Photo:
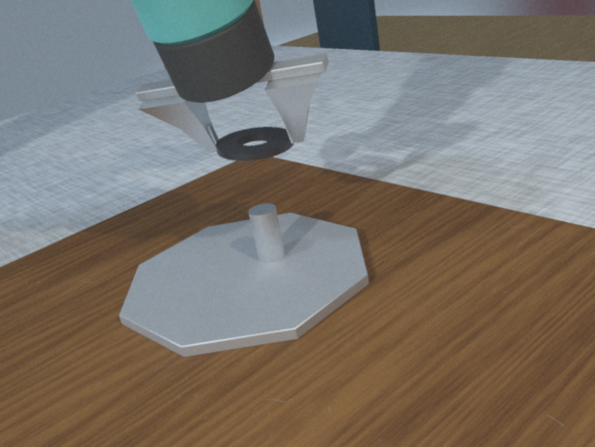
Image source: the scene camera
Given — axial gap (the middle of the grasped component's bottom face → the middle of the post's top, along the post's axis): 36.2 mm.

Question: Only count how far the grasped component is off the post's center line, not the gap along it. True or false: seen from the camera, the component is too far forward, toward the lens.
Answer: False

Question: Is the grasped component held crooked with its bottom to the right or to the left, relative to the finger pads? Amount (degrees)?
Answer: Can't tell exactly from this view: somewhere between 31 degrees left and 4 degrees right. A closer look or another angle would help.

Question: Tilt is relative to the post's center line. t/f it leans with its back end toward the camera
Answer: true

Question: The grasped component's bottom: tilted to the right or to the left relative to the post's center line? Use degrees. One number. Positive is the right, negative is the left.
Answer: -4

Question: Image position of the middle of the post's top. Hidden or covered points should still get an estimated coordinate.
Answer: (262, 209)

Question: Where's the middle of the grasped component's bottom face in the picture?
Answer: (255, 146)

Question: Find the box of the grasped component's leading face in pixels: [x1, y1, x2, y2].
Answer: [217, 133, 294, 161]

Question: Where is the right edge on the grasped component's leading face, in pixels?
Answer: (293, 141)

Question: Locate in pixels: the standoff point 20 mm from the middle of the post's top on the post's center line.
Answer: (255, 178)

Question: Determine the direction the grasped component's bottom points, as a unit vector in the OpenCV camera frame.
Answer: [0.11, 0.89, 0.44]

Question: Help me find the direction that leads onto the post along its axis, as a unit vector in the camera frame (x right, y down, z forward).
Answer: [0.17, 0.89, 0.42]

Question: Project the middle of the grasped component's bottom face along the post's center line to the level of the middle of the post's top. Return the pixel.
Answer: (267, 202)

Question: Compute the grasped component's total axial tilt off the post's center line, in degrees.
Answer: 4
